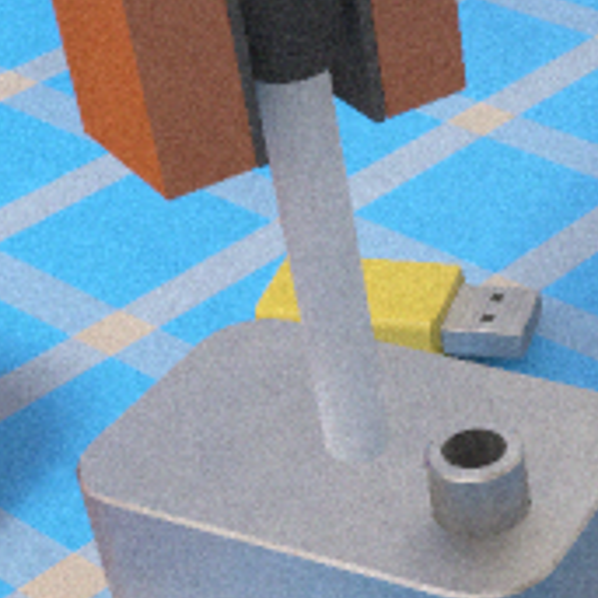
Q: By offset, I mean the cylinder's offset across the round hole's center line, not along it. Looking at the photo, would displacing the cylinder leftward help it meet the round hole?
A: No
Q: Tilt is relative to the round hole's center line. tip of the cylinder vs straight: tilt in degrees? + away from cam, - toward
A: +8.0°
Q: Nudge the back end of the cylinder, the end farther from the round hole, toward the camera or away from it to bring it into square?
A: Away from it
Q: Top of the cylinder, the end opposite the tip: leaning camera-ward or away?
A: Camera-ward
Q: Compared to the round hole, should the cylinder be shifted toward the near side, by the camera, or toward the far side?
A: Toward the far side, 2.2 mm.
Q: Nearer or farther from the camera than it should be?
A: nearer
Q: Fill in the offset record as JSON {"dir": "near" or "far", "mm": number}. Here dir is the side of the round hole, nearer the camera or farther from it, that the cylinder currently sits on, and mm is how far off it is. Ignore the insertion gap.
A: {"dir": "near", "mm": 2.2}
